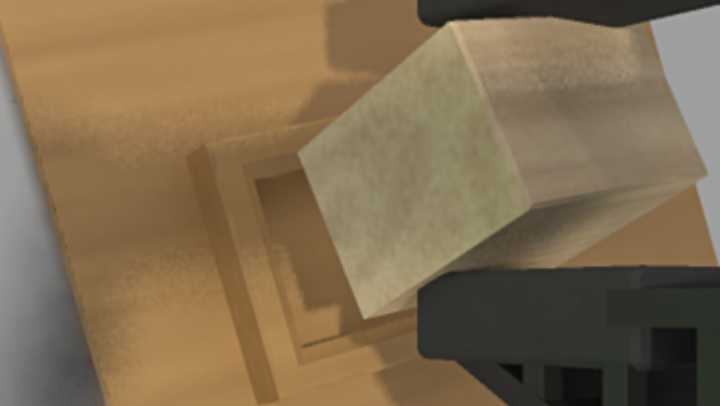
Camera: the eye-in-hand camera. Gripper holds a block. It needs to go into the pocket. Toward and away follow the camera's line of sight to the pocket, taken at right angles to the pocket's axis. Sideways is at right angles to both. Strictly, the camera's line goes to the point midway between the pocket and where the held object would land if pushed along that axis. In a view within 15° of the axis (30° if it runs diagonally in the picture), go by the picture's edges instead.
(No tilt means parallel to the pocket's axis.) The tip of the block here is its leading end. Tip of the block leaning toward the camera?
Yes

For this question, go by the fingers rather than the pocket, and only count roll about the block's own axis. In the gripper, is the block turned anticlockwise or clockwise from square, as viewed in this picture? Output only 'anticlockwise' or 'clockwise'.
anticlockwise

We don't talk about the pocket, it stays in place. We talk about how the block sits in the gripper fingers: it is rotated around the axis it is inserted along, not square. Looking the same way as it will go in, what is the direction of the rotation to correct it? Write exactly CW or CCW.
CW

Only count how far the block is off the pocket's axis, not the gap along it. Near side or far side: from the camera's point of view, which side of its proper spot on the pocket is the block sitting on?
Near side

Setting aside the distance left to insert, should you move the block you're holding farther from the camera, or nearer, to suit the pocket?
Farther

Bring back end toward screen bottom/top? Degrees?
Toward screen bottom, 10°

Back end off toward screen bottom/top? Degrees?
Toward screen top, 10°
